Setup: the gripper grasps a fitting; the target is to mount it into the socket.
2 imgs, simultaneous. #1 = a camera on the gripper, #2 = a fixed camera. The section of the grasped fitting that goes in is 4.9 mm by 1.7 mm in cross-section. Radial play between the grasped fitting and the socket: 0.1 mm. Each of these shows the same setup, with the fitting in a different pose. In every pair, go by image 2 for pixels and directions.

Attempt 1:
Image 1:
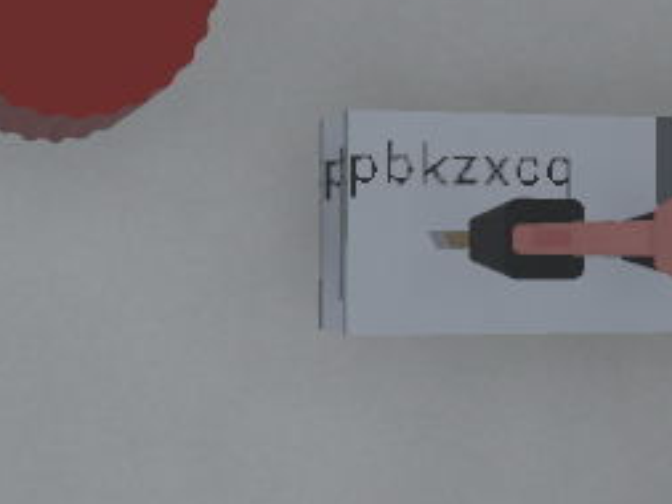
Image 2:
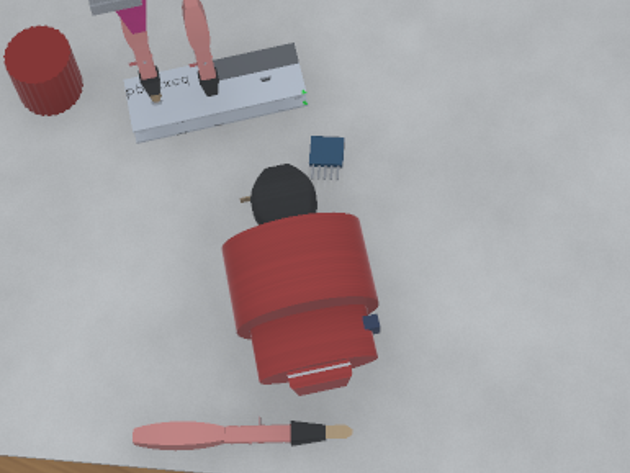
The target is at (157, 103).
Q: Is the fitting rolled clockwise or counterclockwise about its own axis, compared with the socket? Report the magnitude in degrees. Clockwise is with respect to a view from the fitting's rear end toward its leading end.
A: 0°
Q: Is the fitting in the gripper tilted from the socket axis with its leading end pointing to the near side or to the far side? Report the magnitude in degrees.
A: 0°
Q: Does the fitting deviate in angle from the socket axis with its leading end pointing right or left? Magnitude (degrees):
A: 0°
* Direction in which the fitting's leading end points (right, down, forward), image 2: [0.05, 0.52, 0.85]

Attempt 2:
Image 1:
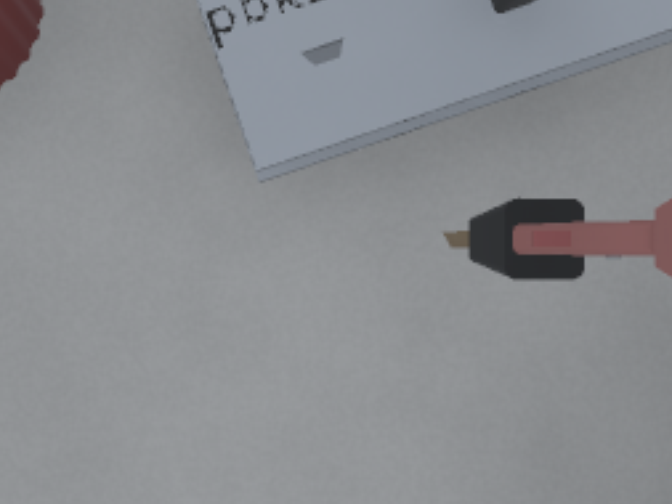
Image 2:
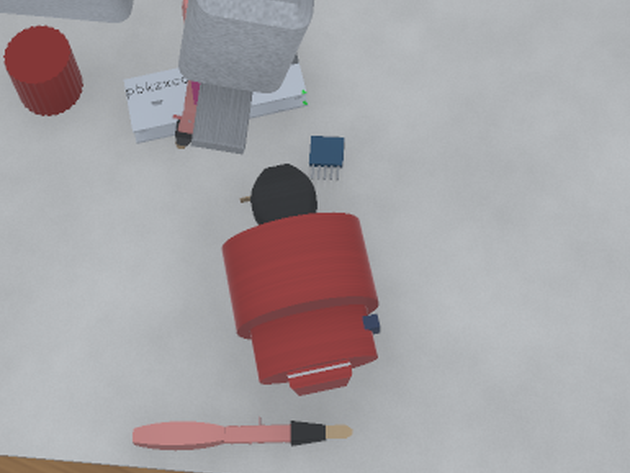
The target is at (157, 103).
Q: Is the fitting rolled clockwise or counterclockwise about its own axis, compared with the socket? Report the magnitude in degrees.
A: Clockwise, 18°
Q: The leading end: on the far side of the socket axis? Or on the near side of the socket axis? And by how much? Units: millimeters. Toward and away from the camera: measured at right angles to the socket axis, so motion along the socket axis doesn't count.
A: Near side, 27 mm
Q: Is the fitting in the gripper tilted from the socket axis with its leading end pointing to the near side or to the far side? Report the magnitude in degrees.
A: Far side, 11°
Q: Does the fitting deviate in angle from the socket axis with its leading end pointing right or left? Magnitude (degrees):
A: Left, 11°
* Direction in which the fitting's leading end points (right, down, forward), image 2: [-0.18, 0.42, 0.89]

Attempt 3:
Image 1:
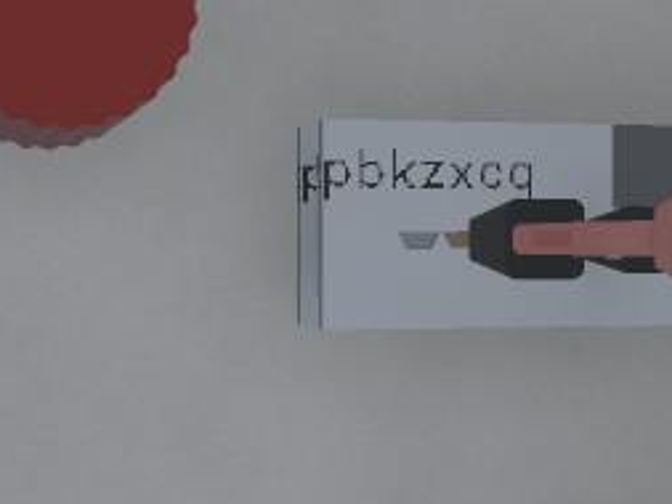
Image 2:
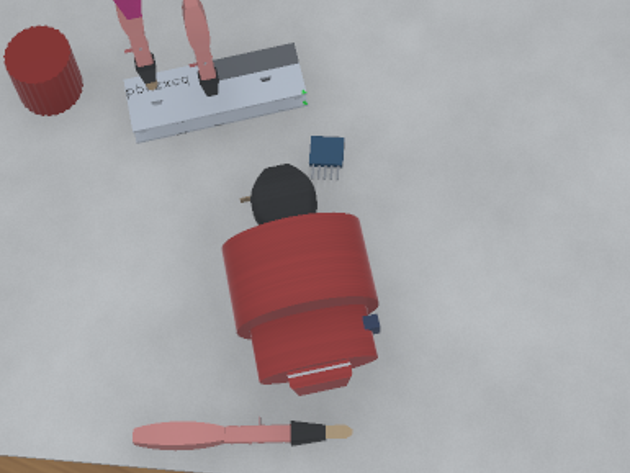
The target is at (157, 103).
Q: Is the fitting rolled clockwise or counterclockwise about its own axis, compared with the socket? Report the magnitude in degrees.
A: 0°
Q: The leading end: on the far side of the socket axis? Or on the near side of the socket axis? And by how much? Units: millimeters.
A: 0 mm
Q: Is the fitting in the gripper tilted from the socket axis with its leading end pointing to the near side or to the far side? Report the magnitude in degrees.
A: 0°
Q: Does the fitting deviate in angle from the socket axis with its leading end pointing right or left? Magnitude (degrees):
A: 0°
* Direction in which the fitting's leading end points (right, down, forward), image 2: [0.05, 0.52, 0.85]

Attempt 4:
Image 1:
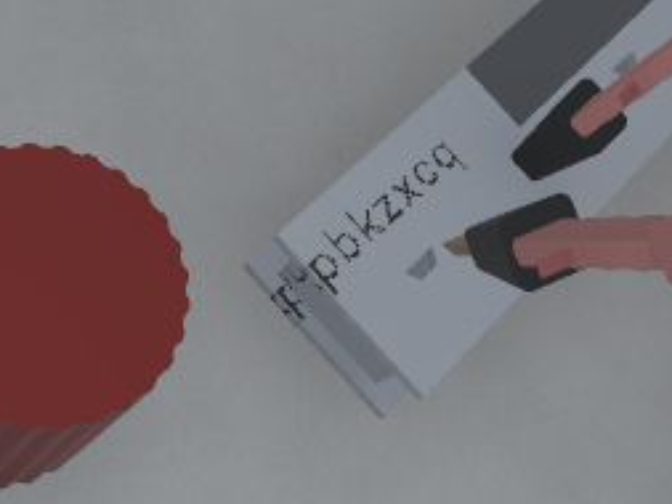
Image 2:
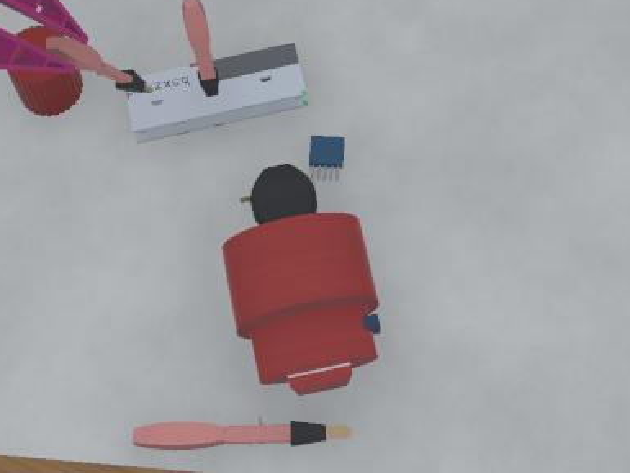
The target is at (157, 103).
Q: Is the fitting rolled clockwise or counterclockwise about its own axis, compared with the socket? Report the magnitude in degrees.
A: Clockwise, 17°
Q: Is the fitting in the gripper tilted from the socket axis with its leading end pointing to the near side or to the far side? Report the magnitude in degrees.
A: Far side, 8°
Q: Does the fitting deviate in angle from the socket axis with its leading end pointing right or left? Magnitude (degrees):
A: Right, 20°
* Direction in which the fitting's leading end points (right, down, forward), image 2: [0.34, 0.28, 0.90]
